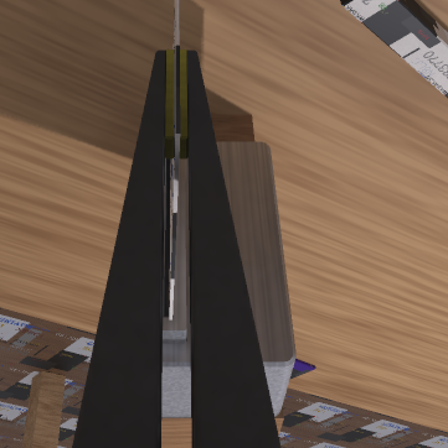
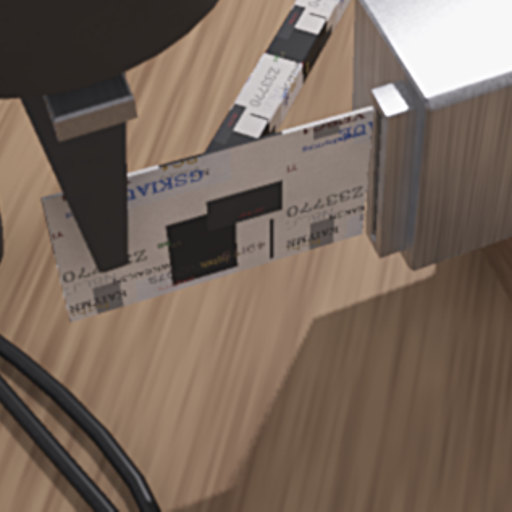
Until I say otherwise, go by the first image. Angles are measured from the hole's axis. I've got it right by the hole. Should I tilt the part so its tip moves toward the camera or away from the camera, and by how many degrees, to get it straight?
Tip toward the camera, 2°
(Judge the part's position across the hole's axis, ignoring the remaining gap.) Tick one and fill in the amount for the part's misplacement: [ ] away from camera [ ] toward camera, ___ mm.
Toward camera, 2.4 mm
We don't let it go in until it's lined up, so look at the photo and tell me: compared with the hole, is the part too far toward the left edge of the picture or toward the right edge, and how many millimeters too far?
Toward the right edge, 0.9 mm
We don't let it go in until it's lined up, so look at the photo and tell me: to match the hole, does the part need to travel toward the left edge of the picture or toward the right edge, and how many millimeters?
Toward the left edge, 0.9 mm
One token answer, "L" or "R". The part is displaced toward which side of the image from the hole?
R
